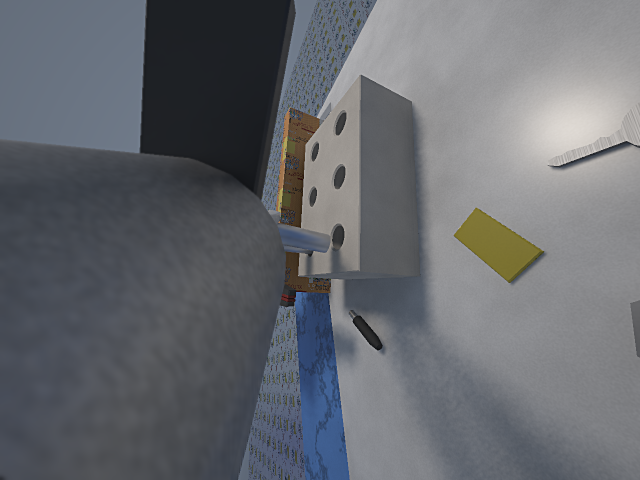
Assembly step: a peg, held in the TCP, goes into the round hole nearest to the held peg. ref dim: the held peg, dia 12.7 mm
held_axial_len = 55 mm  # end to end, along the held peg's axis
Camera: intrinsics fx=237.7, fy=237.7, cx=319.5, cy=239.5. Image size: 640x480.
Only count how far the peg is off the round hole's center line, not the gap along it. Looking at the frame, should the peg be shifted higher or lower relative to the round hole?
Higher

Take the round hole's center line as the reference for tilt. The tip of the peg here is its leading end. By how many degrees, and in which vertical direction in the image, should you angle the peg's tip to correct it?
4° up
